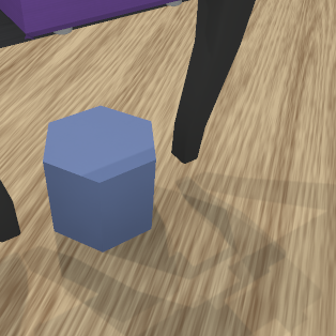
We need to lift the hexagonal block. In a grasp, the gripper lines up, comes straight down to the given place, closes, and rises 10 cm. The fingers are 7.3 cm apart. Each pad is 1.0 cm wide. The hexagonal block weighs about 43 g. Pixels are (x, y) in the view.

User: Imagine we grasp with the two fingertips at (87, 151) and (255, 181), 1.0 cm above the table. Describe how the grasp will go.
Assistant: A finger catches its edge, and pushes it aside.
